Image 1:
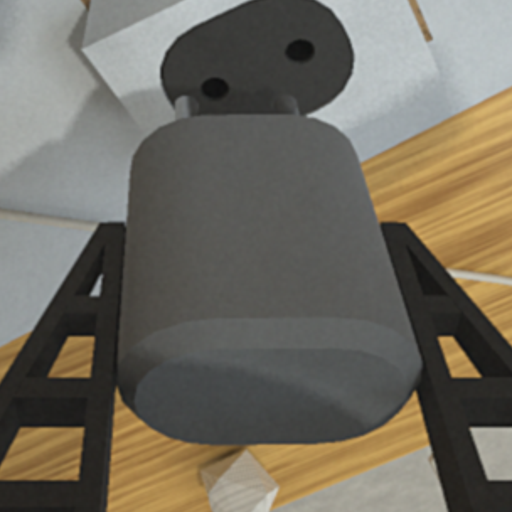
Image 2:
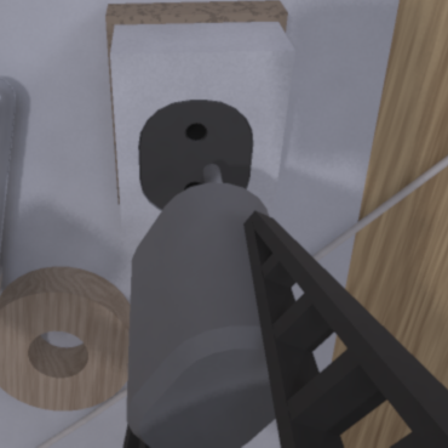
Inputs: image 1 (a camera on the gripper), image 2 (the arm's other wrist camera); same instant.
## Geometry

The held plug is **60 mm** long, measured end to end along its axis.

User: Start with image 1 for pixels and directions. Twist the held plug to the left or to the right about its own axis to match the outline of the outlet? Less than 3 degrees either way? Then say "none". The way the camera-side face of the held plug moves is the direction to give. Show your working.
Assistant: Across its leading end, its midline runs from (175, 103) to (295, 102)
Matched to the outlet, that would run from (182, 125) to (290, 78)
So it's rolled about 29° to the right
Final answer: Left
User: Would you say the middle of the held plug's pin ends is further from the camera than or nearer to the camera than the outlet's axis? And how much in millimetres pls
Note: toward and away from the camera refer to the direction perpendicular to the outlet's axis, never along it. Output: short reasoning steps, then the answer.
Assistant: Image 1: leading end at (235, 102), outlet at (256, 70)
Image 2: leading end at (192, 196), outlet at (195, 162)
Let g be the gap along the axis, d the offset away from image 1's camera, and s the offset to the right in image 1
s ≈ -4.9 mm
In image 1 it looks 5.4 mm out along the axis: 0.59 g + 0.81 d + 0.02 s = 5.4
In image 2 it looks -1.8 mm across the axis (right is positive): 0.89 d + 0.46 s = -1.8
Solving: g = 8.6 mm, d = 0.5 mm
Final answer: 0.5 mm further
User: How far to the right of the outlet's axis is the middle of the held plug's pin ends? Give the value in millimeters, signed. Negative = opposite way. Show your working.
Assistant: Leading end at (235, 102), outlet at (256, 70)
Gap along the axis ≈ 8.8 mm
Pushed straight in, it lands at (232, 76)
Its miss has a component of 24.5 px to the left
Scale that way ≈ 4.97 px/mm
Offset = 24.5 / 4.97 = 4.9 mm
Final answer: -4.9
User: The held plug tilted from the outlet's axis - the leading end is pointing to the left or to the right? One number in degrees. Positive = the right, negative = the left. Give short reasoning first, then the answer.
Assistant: Leading end at (235, 102)
50 mm back along its center line: (262, 328)
If it were straight, that would be at (259, 328)
The difference has a component of 2.2 px to the right
At about 7.35 px/mm, that's 2.2 / 7.35 = 0.3 mm
Its back end leans asin(0.3 / 50) = 0° that way
Final answer: 0
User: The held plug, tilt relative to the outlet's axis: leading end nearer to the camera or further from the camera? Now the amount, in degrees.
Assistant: 0 degrees
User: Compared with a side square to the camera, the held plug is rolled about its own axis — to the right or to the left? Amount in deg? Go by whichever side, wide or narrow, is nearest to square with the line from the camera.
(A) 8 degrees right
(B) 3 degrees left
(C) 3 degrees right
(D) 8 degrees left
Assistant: A
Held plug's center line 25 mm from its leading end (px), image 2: (200, 263)
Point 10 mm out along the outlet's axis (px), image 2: (198, 184)
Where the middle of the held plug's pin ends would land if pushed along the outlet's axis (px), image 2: (190, 176)
